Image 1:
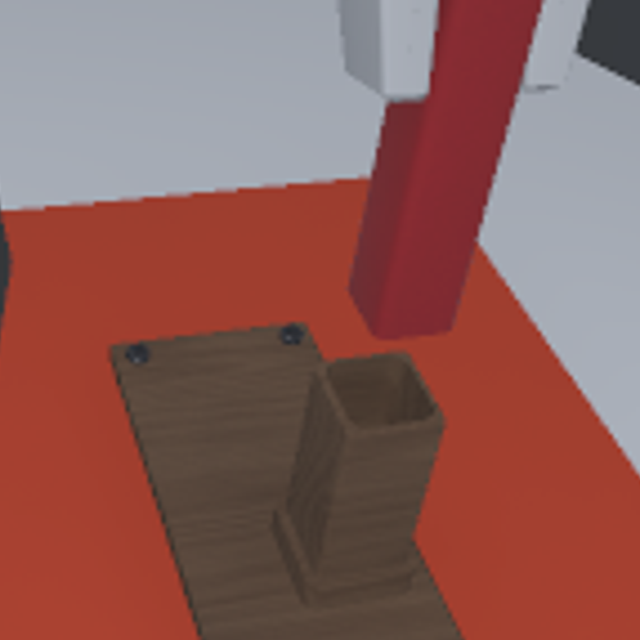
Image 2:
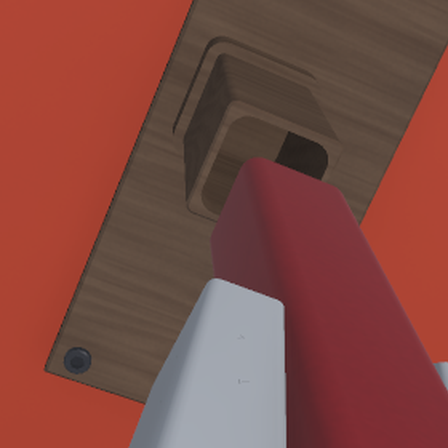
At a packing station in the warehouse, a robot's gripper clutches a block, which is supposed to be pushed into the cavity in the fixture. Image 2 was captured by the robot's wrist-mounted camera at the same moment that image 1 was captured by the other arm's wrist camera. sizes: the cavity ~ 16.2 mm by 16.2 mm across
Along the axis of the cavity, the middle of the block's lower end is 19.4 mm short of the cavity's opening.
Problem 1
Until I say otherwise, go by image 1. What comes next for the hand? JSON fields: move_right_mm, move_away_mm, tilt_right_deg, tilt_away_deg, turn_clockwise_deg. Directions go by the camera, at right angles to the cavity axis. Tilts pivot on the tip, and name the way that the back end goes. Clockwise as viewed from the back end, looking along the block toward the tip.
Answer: {"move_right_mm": -0.1, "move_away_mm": 0.0, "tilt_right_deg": 0, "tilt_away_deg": 1, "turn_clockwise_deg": 0}
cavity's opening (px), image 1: (379, 390)
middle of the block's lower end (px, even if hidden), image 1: (399, 308)
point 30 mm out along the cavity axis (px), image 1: (410, 260)
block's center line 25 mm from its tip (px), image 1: (427, 190)
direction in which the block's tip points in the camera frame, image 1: [-0.08, 0.80, 0.59]
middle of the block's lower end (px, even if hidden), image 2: (276, 220)
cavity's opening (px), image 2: (264, 178)
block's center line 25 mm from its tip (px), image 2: (299, 294)
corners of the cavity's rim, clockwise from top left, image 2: (236, 109), (335, 150), (291, 243), (194, 206)
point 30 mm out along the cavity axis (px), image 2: (285, 249)
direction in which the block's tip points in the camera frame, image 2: [-0.12, -0.35, 0.93]
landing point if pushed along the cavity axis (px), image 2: (264, 178)
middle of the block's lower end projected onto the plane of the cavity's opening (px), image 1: (379, 390)
